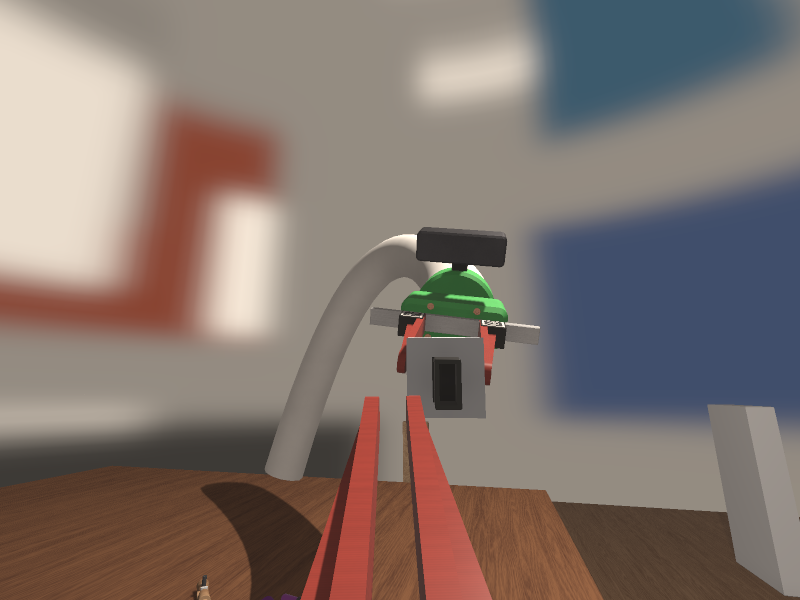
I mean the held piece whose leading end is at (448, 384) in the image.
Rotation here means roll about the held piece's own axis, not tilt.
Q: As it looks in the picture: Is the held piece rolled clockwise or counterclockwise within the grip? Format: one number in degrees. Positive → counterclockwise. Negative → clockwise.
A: 7
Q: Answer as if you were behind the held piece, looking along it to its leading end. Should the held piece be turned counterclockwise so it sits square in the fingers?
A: Yes
